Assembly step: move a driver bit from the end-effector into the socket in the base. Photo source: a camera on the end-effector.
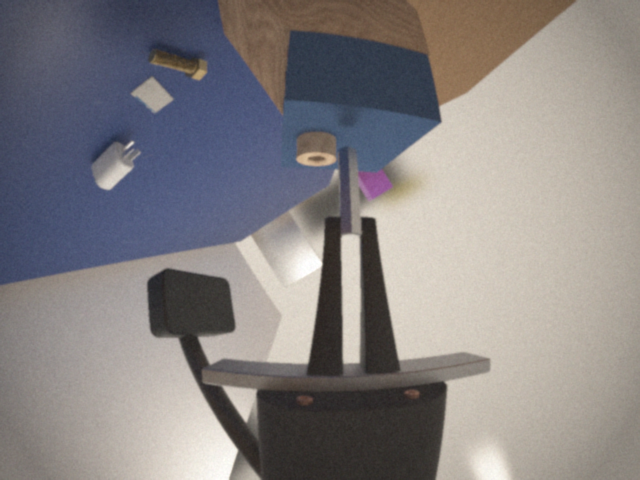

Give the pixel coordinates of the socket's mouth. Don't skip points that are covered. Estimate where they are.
(316, 159)
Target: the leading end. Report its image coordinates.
(347, 150)
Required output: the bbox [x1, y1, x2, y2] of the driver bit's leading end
[339, 146, 354, 155]
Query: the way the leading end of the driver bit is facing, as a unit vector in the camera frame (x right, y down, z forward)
[0.00, -0.97, 0.25]
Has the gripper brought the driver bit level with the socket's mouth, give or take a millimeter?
yes
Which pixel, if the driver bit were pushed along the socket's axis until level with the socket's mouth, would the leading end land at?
(346, 149)
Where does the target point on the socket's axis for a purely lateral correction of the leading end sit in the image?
(316, 161)
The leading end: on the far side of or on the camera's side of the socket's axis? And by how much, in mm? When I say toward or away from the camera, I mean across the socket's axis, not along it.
camera's side, 14.5 mm
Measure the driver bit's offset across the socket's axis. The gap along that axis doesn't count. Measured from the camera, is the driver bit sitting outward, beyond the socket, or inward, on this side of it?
Inward
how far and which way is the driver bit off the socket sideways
14.6 mm right
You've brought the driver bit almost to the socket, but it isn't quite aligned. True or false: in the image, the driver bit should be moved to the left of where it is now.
True
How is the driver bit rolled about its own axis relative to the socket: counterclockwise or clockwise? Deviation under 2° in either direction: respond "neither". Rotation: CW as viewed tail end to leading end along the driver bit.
counterclockwise
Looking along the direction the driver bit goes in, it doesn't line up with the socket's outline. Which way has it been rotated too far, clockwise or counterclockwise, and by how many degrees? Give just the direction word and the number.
counterclockwise 8.9
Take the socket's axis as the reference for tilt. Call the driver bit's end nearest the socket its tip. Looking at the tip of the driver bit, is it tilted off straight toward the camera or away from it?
Away
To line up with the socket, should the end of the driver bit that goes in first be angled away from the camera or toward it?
toward
